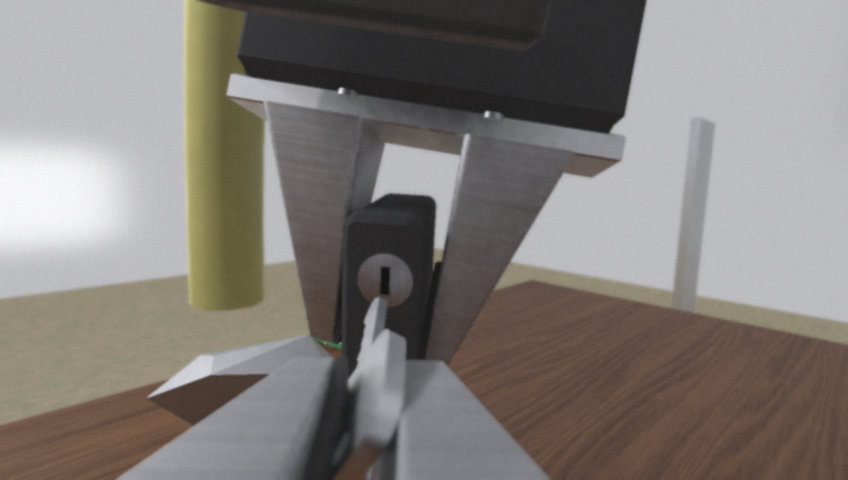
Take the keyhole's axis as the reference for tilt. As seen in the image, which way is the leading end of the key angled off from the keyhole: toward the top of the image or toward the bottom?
top
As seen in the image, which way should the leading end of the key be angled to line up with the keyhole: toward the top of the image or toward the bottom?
bottom
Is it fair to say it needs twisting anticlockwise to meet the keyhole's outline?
Yes
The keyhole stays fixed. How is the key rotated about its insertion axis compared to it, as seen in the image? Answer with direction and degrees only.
clockwise 29 degrees
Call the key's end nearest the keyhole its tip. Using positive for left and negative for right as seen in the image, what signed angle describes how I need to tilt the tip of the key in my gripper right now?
-7°
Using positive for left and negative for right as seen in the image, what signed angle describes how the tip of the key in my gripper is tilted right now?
7°
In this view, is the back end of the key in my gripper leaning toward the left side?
No
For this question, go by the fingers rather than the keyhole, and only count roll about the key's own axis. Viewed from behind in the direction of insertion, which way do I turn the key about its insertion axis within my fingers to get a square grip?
Anticlockwise
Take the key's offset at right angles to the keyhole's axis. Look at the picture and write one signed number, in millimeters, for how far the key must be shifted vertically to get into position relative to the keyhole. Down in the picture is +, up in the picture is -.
-3 mm
